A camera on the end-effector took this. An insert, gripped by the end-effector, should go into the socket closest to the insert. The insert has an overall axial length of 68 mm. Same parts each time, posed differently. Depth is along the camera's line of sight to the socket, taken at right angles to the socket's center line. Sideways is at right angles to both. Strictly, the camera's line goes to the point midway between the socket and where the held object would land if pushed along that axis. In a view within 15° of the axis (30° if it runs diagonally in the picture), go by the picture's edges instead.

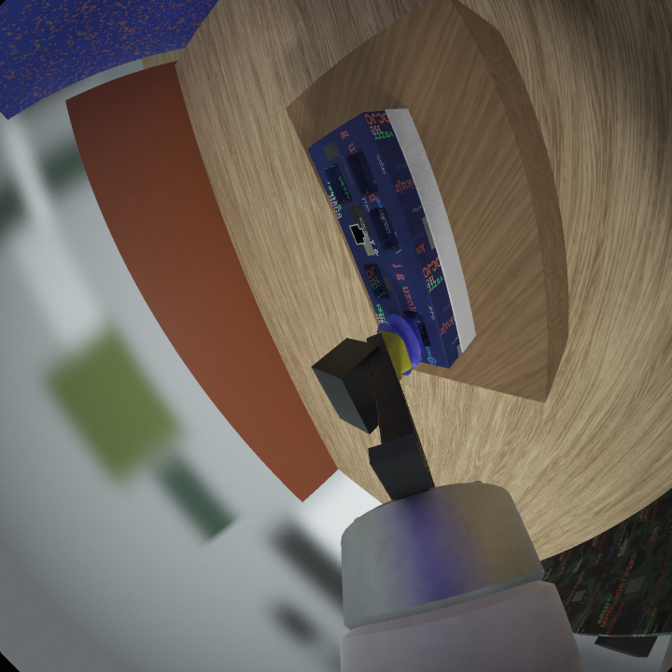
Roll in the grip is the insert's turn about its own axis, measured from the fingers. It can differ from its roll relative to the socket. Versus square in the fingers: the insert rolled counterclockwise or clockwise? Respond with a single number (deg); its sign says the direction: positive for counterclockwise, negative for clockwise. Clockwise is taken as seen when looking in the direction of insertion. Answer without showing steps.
0
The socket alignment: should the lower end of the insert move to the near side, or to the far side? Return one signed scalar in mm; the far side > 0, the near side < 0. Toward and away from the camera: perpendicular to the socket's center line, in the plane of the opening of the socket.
0
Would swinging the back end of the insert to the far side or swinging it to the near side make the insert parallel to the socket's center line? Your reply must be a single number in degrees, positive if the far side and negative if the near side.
0
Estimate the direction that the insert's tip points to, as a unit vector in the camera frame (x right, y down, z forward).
[0.69, -0.55, 0.47]

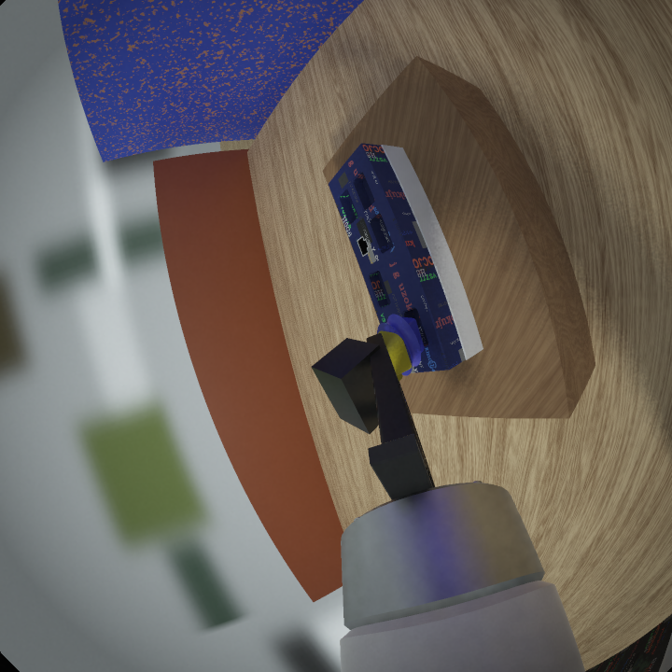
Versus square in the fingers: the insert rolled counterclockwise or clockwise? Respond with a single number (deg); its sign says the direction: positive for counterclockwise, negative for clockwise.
0
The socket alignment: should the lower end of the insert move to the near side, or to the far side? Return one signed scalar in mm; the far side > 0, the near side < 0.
1
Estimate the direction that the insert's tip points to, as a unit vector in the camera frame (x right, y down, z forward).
[0.69, -0.55, 0.47]

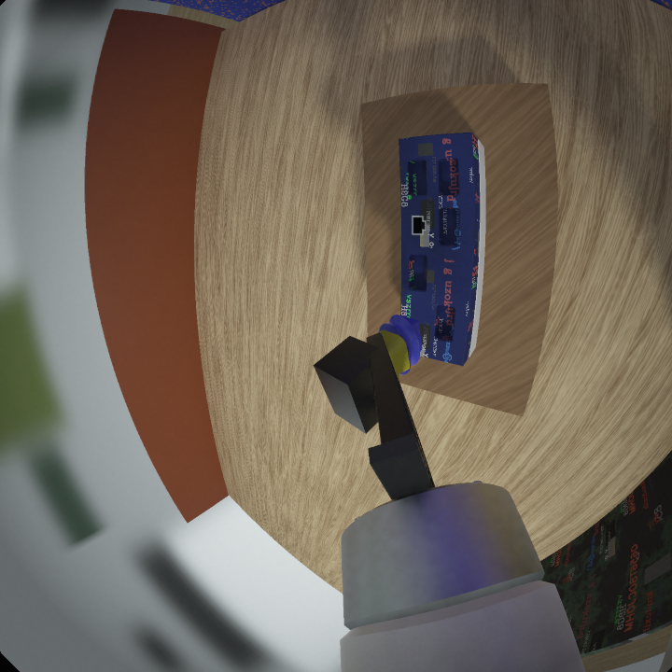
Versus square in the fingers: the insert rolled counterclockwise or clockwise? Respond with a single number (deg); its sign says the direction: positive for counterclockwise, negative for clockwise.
-10
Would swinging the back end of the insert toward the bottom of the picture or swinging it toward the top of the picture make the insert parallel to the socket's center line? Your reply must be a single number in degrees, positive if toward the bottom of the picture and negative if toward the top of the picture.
-19
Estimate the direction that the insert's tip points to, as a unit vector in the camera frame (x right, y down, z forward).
[0.69, -0.55, 0.47]

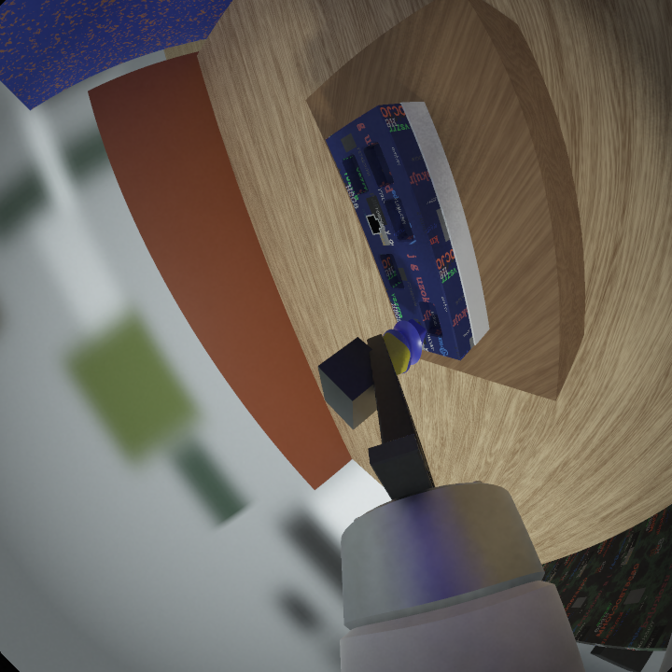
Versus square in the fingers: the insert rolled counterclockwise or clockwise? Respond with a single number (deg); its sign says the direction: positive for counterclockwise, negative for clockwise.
-31
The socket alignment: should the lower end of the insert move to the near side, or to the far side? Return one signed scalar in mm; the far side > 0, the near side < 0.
-3
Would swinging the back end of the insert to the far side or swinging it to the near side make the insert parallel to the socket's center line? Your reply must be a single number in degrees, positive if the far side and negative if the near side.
0
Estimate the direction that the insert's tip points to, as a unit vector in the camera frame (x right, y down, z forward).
[0.75, -0.53, 0.39]

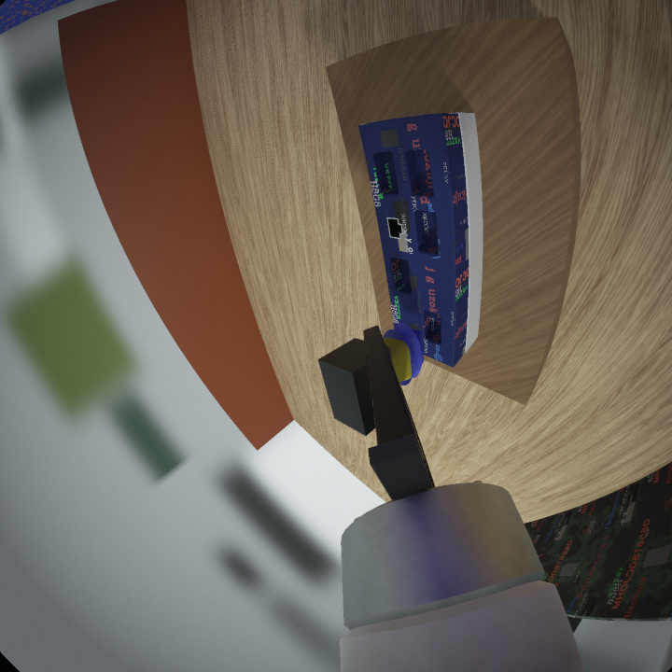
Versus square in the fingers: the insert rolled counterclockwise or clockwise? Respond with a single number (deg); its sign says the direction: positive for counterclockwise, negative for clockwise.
-5
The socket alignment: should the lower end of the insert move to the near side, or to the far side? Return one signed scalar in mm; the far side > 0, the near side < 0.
-5
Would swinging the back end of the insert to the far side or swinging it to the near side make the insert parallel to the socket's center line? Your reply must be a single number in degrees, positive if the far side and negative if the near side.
9
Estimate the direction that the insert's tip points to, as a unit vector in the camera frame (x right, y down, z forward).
[0.72, -0.39, 0.57]

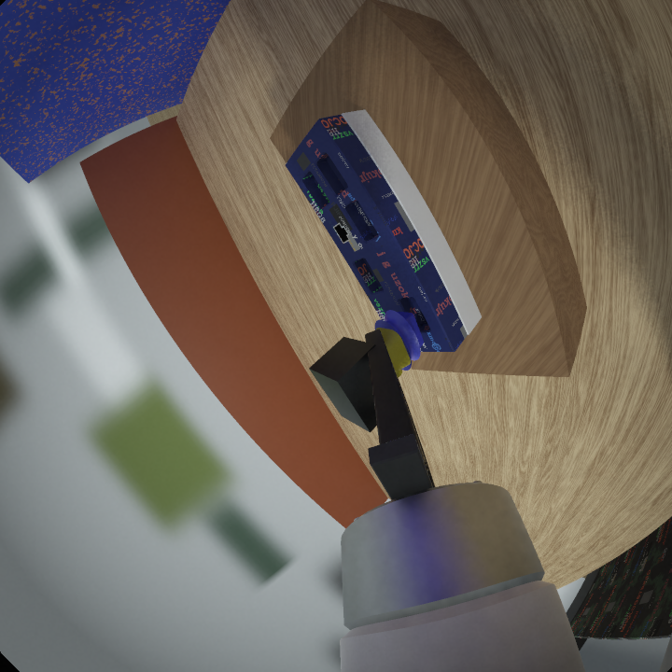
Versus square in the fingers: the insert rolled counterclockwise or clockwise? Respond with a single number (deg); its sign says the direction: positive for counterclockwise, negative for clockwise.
0
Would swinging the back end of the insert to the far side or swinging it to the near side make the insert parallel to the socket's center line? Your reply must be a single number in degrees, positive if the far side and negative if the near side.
-2
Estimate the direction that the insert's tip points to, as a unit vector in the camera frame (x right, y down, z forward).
[0.68, -0.61, 0.42]

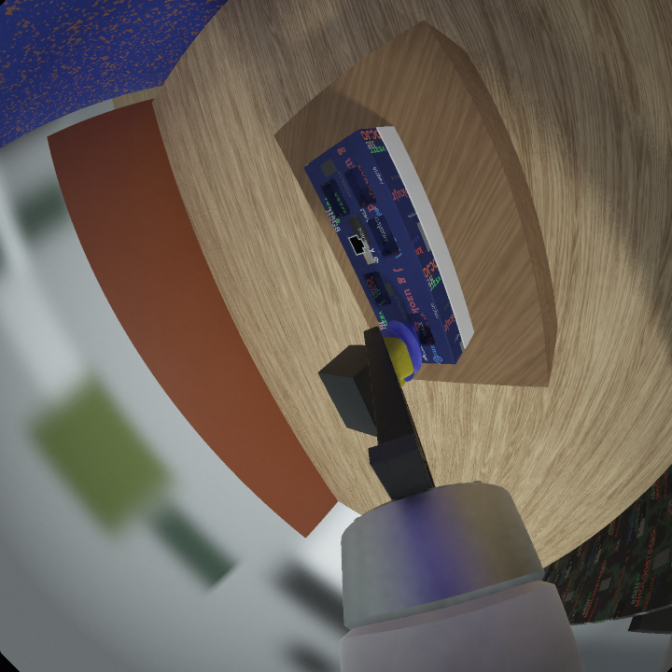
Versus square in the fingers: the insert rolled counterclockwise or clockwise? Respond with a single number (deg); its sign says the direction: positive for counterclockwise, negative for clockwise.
3
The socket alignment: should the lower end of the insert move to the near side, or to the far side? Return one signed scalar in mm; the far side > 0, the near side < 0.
-2
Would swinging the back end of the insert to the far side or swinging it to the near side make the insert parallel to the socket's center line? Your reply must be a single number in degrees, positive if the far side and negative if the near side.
2
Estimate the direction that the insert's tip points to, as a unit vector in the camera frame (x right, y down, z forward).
[0.63, -0.50, 0.59]
